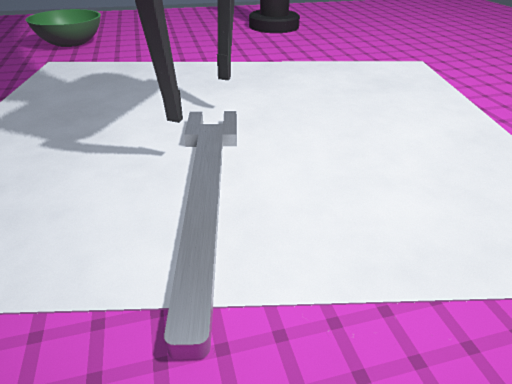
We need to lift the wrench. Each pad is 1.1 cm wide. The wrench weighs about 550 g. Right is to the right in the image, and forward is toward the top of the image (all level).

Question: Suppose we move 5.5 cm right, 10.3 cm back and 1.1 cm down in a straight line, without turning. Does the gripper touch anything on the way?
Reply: No.
